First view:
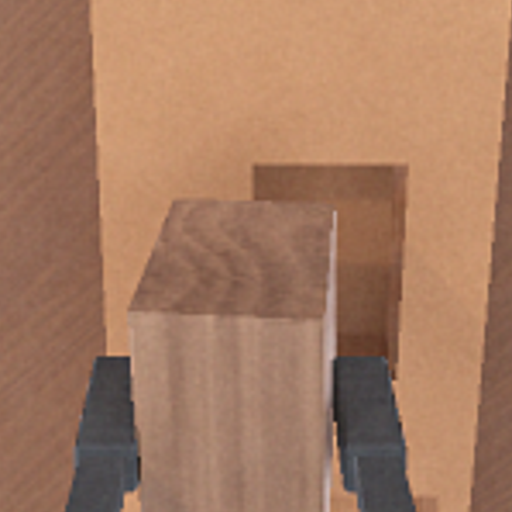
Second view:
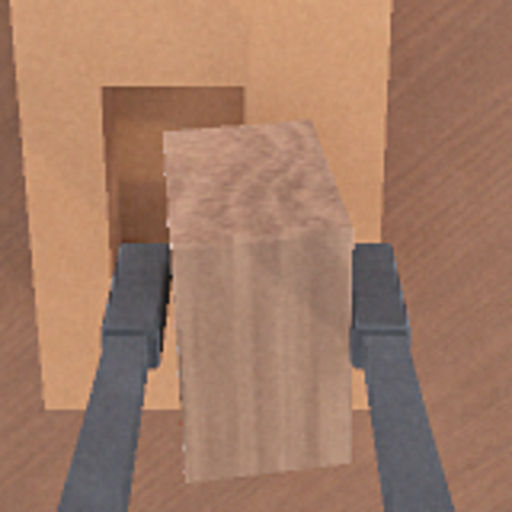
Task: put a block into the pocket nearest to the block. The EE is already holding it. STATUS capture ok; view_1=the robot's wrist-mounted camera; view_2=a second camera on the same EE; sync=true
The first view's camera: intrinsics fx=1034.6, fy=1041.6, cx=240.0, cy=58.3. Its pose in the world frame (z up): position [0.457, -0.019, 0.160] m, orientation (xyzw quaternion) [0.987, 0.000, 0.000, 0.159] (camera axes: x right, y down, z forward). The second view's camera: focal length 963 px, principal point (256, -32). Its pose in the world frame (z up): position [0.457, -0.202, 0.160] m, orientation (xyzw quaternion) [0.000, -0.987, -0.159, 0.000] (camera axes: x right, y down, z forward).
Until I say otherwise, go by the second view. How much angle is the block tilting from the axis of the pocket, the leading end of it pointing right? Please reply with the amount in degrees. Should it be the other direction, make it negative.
-7
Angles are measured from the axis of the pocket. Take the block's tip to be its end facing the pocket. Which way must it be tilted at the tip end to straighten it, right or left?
right
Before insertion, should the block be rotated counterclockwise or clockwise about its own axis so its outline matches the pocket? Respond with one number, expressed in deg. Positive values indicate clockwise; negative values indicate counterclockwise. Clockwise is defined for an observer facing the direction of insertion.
1
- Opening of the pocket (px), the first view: (327, 276)
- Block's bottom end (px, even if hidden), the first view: (256, 315)
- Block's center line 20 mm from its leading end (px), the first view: (241, 395)
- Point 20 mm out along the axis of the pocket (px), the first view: (338, 344)
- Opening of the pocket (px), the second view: (175, 188)
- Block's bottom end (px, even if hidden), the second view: (241, 229)
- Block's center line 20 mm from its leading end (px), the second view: (255, 304)
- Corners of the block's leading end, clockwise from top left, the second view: (166, 133), (307, 121), (309, 318), (178, 332)
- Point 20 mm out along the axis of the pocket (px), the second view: (165, 253)
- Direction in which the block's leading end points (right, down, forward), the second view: [-0.12, -0.31, 0.94]
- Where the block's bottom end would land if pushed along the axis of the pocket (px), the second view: (242, 190)
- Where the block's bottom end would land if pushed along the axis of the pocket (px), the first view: (255, 274)
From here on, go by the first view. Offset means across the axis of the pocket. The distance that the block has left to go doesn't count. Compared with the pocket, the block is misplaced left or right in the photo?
Left
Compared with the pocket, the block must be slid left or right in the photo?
Right
